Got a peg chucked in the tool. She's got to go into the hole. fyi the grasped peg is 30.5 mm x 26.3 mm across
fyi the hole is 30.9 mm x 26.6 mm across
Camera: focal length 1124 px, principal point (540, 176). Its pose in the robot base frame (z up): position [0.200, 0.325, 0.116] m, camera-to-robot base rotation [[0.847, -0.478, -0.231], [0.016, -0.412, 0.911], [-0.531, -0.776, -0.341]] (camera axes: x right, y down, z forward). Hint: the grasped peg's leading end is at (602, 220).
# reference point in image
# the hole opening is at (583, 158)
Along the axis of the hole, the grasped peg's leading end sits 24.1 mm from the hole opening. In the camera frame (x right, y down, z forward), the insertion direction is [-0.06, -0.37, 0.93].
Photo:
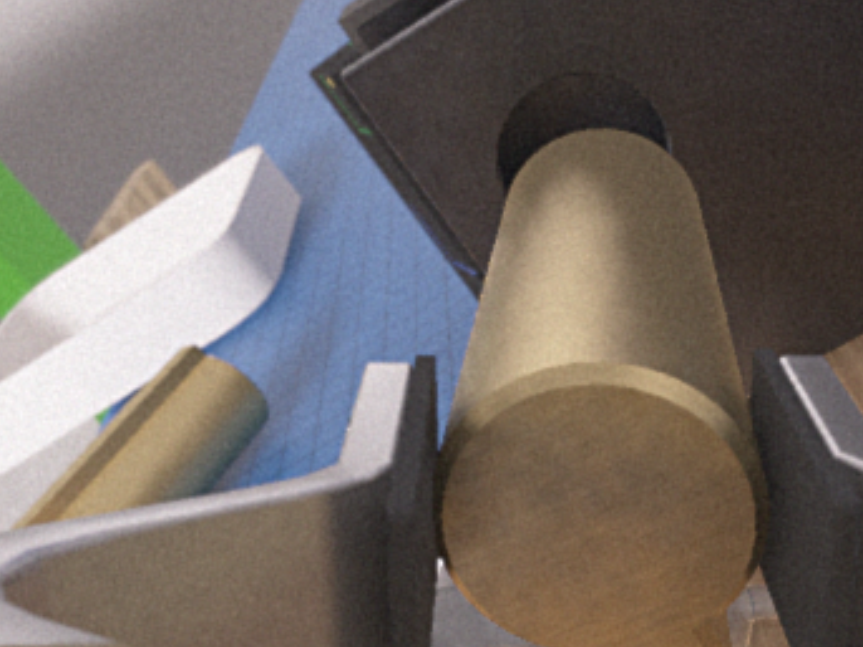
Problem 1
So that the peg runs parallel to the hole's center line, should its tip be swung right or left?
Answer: Left
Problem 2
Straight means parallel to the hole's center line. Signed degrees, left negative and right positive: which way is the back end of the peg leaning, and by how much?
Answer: -5.5°
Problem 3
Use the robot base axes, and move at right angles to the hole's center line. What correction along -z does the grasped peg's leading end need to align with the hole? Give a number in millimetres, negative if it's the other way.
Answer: -0.1
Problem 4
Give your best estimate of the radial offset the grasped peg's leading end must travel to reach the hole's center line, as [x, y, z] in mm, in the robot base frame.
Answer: [0.0, 0.0, 0.1]
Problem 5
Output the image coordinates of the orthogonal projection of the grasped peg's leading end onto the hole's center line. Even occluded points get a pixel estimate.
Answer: (601, 220)
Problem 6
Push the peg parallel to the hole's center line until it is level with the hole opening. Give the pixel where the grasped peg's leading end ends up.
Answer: (584, 158)
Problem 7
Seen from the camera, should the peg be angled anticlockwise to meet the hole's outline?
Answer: Yes
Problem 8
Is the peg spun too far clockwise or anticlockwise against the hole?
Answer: clockwise
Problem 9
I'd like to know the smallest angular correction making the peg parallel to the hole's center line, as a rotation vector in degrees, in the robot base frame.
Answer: [7, 1, 4]
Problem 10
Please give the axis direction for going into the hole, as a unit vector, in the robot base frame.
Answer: [-0.09, 1.00, 0.00]
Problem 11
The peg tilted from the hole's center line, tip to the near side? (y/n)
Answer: No
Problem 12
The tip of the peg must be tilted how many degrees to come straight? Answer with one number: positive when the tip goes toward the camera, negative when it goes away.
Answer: +5.9°
